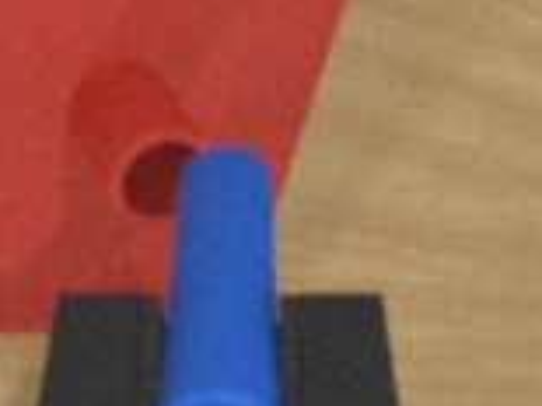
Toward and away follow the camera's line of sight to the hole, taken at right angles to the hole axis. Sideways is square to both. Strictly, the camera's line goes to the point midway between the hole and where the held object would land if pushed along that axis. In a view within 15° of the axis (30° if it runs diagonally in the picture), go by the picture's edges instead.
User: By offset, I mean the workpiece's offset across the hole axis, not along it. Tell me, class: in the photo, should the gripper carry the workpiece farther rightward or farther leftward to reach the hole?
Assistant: It should carry it farther leftward.
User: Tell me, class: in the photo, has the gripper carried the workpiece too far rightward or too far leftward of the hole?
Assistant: It has carried it too far rightward.
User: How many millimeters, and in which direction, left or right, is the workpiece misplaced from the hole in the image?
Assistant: 6.9 mm, right
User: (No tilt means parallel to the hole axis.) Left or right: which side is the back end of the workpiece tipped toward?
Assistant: Left
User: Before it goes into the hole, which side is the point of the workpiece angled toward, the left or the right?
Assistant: It's angled toward the right.
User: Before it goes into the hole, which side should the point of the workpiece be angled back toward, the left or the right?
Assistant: It should be angled back toward the left.
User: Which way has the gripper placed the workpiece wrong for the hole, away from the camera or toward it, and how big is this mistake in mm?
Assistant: Toward the camera, 3.2 mm.
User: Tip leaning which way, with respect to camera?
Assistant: Away from the camera.
